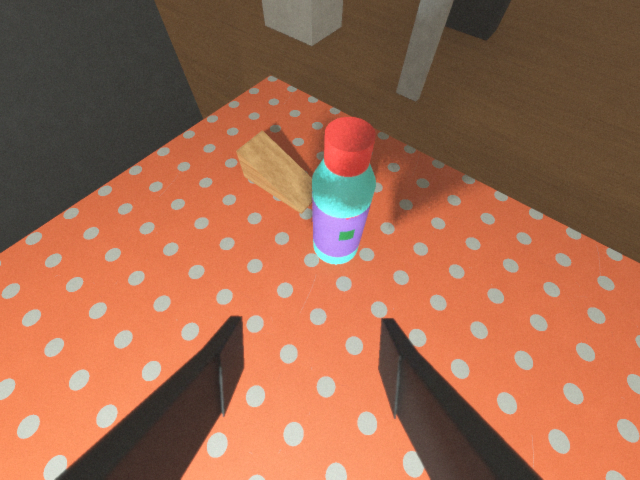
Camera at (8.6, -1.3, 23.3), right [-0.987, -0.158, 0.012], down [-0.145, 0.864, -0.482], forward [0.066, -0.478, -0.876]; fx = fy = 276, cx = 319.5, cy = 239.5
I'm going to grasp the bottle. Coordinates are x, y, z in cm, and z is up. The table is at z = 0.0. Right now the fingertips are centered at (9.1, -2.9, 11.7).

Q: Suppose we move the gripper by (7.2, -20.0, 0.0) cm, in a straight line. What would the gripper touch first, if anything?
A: The bottle
